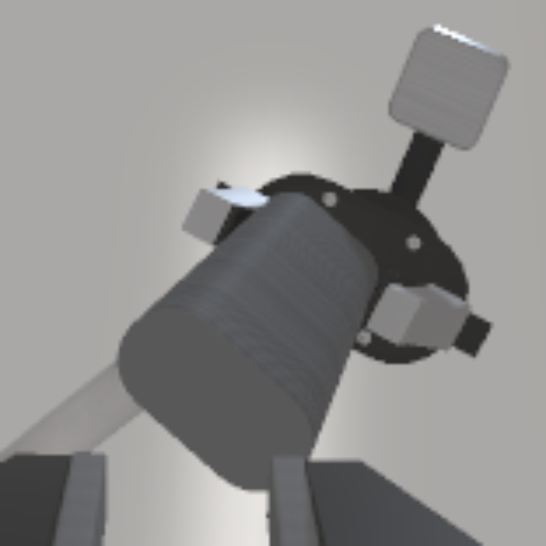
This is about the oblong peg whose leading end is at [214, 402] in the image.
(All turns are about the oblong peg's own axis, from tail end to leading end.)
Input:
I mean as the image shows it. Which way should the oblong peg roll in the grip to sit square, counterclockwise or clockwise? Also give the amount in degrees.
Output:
counterclockwise, 16°
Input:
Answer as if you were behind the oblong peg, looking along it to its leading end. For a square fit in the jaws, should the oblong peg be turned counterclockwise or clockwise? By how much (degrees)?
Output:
clockwise, 16°
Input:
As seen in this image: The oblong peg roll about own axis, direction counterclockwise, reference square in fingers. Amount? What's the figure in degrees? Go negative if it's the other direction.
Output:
-16
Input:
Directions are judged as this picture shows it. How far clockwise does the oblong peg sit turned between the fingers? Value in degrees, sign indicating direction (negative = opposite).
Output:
16
